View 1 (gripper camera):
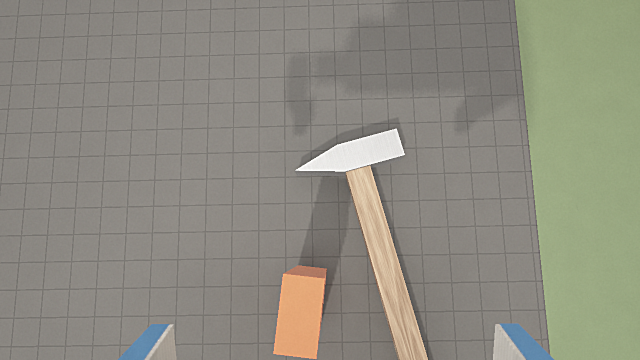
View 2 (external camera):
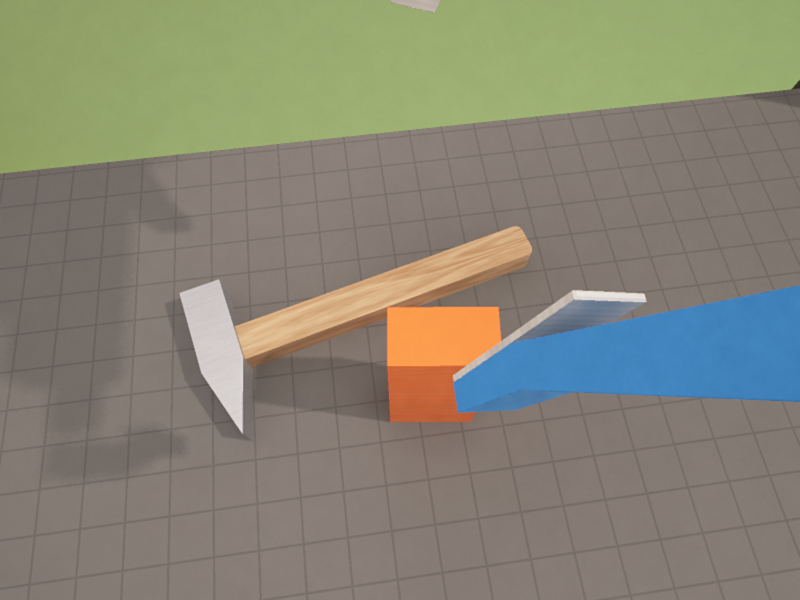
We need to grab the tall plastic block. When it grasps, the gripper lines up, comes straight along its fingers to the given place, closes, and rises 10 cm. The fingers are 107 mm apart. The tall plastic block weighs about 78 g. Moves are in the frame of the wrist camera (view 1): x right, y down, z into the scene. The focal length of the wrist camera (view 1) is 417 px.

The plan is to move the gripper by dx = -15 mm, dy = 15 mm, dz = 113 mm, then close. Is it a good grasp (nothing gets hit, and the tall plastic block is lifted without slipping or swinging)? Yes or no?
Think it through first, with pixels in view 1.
Open fingertips: (214, 294) and (390, 293)
Their height above the table: 61 mm
Way in: clear.
The fingers overlap it by 41 mm from their tips.
Width at the pads: 24 mm
Once gripped, the pads press on it head-on.
Weight: about 78 g
Center of mass: (305, 303)
The pads can hold that.
Answer: Yes
